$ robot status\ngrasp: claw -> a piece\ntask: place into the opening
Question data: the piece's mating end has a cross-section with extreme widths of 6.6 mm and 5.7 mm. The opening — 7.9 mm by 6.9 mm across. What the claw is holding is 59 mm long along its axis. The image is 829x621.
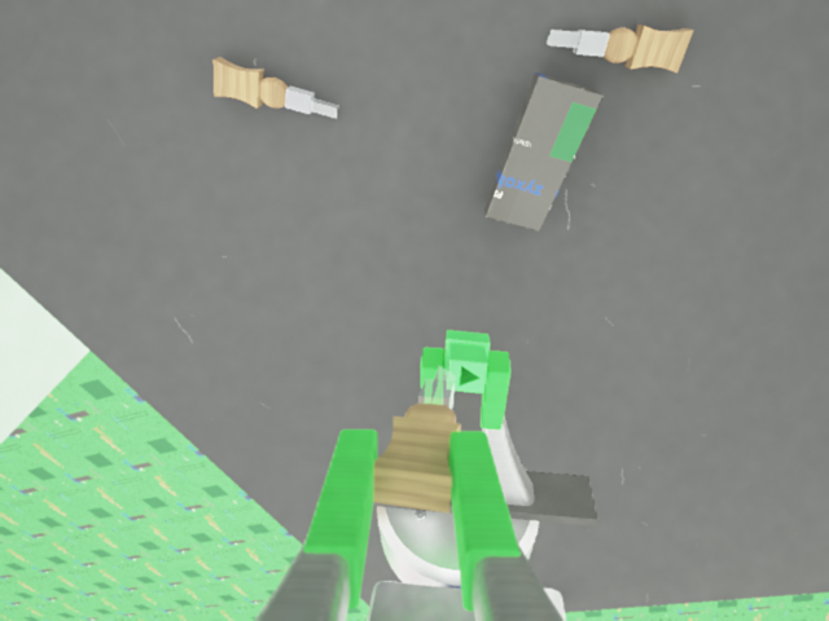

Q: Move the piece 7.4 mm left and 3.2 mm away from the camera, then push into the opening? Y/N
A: No. That move goes the wrong way. Tilt the piece's back end 5° right and 4° away from the camera, pivoting on its tip. Turn it 3° clockwise, as seen from its back end. Move the piece 7.4 mm right and 3.2 mm away from the camera. Then push it straight in.
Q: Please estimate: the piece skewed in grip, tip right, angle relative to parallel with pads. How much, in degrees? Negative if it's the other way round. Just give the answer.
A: 10
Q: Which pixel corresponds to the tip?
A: [444, 374]
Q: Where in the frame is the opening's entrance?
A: [466, 376]
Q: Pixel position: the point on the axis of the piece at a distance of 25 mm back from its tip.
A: [433, 410]
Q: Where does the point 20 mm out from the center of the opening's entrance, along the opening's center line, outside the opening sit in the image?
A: [468, 408]
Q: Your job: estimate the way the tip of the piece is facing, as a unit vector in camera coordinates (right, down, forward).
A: [0.18, -0.24, 0.95]
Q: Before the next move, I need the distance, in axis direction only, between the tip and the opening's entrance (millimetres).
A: 5.0
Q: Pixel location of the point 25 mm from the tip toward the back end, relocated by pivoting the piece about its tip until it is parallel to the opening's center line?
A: [442, 416]
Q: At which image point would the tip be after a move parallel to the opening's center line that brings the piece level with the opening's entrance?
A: [444, 368]
